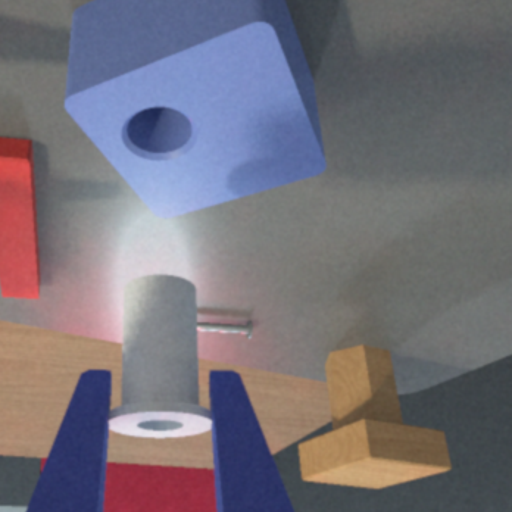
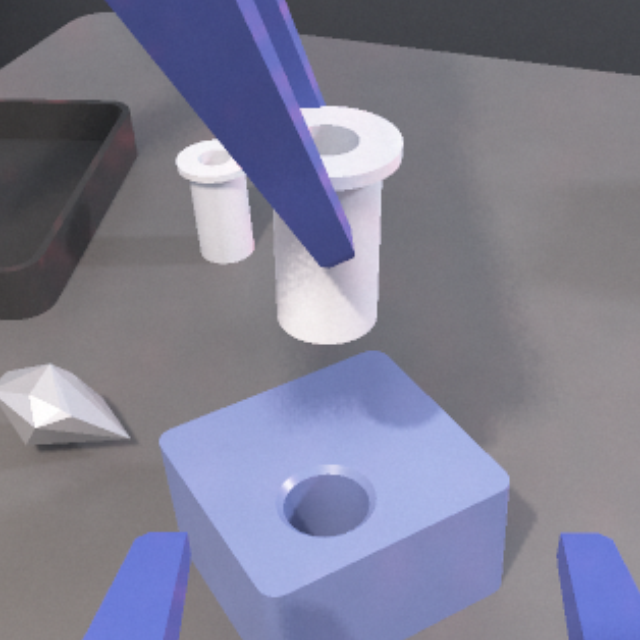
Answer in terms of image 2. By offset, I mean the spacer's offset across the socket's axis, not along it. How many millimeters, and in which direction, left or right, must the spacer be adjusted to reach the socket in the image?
2.7 mm, left

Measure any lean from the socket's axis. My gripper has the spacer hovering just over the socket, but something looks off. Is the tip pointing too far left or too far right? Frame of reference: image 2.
Too far left.

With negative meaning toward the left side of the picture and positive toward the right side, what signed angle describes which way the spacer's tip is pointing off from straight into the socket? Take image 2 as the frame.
-3°
